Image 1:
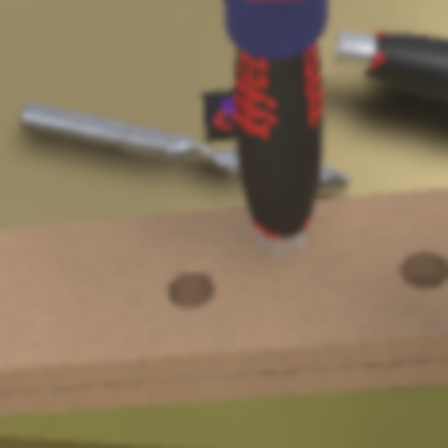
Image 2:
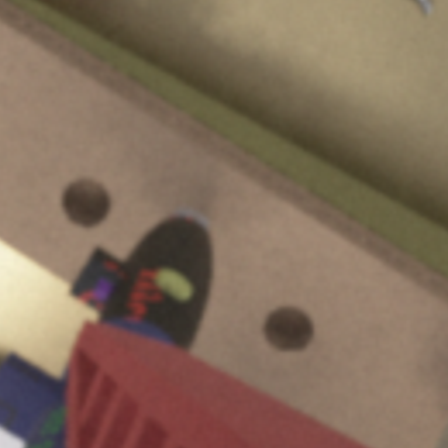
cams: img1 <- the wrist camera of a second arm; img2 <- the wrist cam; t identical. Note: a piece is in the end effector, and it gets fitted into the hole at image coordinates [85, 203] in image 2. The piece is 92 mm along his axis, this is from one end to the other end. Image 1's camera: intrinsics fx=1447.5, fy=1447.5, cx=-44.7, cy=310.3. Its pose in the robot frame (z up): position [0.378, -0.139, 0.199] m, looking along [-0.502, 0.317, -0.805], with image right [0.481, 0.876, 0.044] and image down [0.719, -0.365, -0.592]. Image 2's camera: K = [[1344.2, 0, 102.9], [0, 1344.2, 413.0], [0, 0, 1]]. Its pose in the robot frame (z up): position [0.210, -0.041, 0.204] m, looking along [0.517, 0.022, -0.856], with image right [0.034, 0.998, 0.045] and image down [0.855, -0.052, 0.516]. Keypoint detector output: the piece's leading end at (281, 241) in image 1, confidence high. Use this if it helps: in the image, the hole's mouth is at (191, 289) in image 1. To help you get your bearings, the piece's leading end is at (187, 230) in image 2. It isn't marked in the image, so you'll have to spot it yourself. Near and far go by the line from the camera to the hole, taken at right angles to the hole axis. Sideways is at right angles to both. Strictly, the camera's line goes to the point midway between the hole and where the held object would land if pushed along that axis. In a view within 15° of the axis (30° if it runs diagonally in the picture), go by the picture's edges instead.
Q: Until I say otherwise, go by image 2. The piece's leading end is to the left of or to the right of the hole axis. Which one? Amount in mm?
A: Right, 14 mm

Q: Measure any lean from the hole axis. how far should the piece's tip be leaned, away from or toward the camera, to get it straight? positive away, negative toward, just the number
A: +3.3°
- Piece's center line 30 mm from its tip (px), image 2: (152, 312)
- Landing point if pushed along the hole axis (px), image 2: (189, 224)
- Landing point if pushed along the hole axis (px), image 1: (282, 253)

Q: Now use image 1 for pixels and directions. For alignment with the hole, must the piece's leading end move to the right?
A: No

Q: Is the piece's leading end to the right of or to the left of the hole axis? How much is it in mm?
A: Right, 14 mm
